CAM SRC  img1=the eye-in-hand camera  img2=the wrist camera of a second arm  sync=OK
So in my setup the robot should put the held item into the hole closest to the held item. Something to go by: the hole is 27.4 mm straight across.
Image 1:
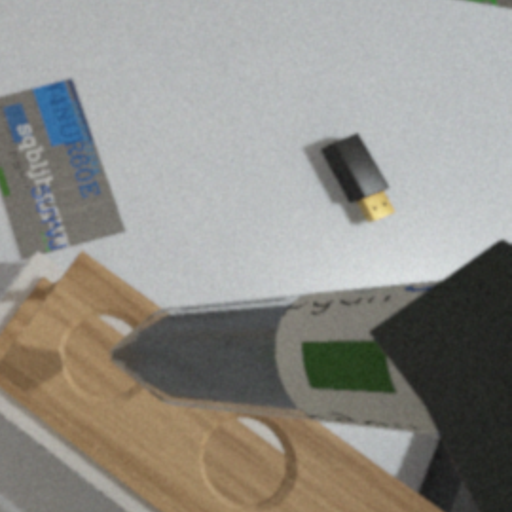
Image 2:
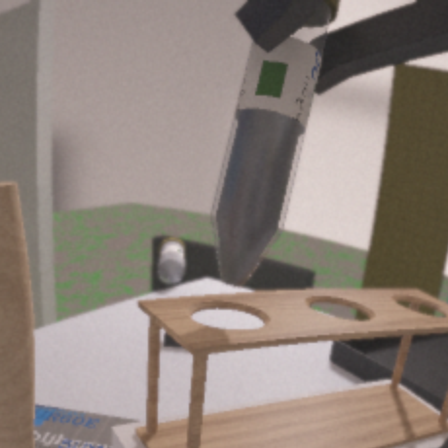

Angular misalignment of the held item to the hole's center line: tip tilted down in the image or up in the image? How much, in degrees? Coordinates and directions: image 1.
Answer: Up, 2 degrees

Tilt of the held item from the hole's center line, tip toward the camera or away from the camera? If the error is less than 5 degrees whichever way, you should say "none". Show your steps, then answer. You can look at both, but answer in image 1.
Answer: If it were straight, the held item would be seen about 19° from end-on
It's seen about 38° from end-on
Its tail end leans 38 - 19 = 19° away from the camera, so its tip points toward the camera
Answer: Toward
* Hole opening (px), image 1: (106, 355)
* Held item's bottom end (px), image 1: (117, 355)
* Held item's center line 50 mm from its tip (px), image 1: (258, 356)
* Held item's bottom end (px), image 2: (231, 287)
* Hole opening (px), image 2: (228, 314)
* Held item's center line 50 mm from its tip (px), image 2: (261, 159)
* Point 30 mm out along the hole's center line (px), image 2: (235, 235)
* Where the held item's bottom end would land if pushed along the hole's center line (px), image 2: (228, 314)
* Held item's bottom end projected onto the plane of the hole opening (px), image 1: (106, 356)
